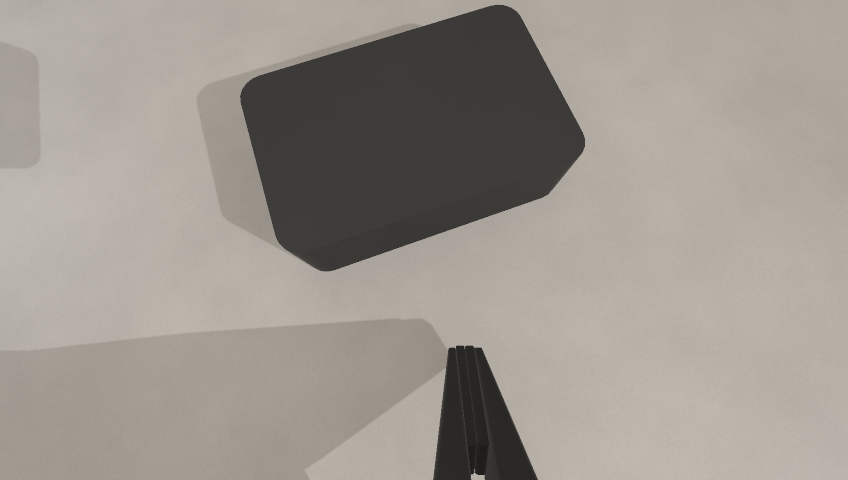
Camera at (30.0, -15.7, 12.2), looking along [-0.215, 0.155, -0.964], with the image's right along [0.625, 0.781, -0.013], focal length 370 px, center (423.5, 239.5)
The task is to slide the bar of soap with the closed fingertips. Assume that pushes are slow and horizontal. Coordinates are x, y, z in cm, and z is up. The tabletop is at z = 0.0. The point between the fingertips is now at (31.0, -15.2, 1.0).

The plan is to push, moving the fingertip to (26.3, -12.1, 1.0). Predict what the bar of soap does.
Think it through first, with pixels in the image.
The push goes from (463, 359) to (443, 178).
In the image, it goes mostly up.
The center of mass is at (410, 140). Projected to the push's height, it's at (411, 146).
The push's line passes right of the center of mass.
Pushing up, right of the center of mass, turns it counterclockwise.
Answer: It slides, and turns counterclockwise by about 5° (seen from above).

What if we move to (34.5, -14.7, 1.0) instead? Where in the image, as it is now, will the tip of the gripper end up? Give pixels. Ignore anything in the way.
(562, 453)

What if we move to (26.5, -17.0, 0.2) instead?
(330, 282)
